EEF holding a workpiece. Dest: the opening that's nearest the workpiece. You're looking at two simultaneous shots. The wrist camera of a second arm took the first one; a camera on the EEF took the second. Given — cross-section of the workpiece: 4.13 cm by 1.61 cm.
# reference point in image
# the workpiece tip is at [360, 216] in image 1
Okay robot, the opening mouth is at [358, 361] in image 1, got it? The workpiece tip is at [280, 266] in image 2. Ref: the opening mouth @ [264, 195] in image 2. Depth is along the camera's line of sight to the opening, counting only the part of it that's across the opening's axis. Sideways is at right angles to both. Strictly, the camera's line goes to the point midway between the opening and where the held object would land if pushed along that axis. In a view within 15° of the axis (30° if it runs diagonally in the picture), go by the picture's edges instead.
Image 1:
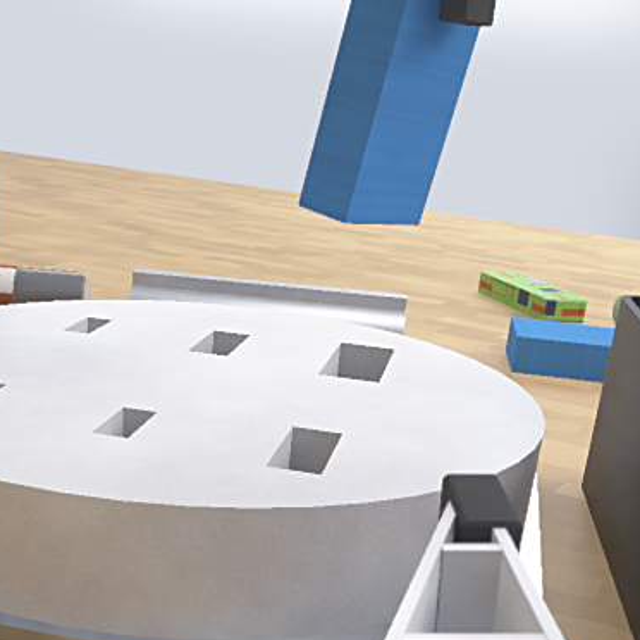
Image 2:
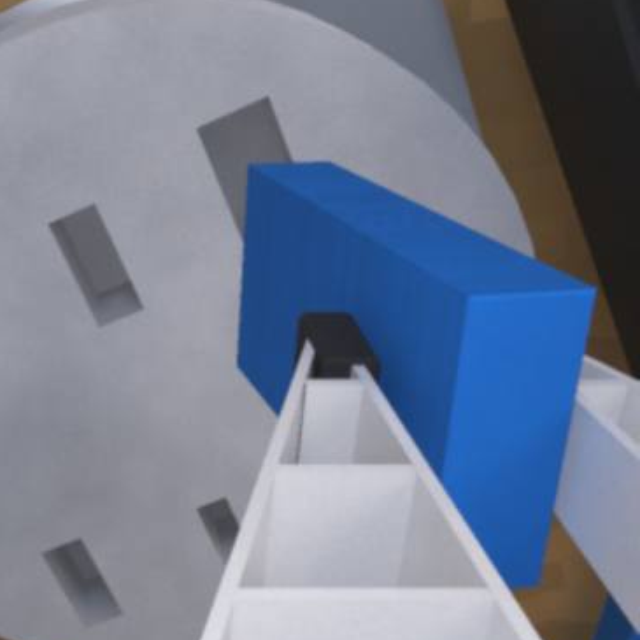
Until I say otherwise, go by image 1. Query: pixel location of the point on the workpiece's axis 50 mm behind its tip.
[414, 29]

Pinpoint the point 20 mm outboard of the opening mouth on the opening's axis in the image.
[366, 294]

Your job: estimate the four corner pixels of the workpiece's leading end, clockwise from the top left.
[299, 206], [375, 210], [417, 225], [344, 223]

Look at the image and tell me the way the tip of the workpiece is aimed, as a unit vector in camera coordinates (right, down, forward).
[-0.24, 0.88, 0.42]

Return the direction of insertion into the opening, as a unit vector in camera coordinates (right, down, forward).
[-0.08, 0.92, 0.39]

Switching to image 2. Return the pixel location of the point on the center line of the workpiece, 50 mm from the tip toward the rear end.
[393, 358]

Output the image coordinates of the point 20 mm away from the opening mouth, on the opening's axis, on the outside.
[279, 221]

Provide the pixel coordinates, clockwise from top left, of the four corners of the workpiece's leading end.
[249, 165], [325, 163], [309, 358], [237, 363]

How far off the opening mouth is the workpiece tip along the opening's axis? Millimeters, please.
41.9 mm

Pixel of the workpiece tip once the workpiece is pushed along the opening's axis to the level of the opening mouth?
[248, 203]

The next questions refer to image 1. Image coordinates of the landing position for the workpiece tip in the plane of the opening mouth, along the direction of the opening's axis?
[344, 359]

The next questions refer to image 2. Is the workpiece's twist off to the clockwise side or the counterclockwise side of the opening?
clockwise

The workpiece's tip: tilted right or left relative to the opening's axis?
left

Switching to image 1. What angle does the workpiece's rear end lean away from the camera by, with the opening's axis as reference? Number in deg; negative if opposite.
-1
